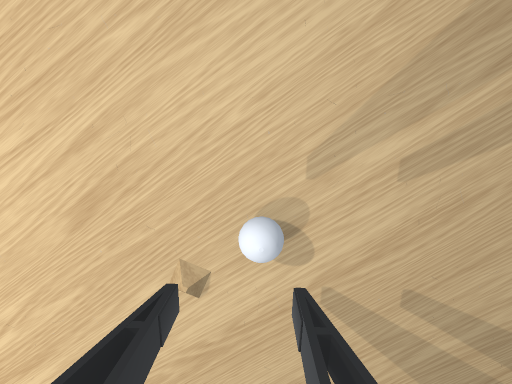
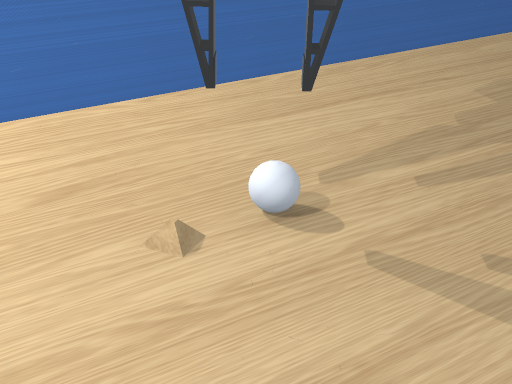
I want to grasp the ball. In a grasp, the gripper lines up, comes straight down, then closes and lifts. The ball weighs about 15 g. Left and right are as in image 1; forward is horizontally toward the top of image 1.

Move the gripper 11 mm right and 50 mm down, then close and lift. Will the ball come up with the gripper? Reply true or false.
false

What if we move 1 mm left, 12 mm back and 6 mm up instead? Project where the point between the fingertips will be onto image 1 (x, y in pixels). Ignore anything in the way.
(232, 329)

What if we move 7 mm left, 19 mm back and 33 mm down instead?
(231, 290)

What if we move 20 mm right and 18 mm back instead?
(275, 330)
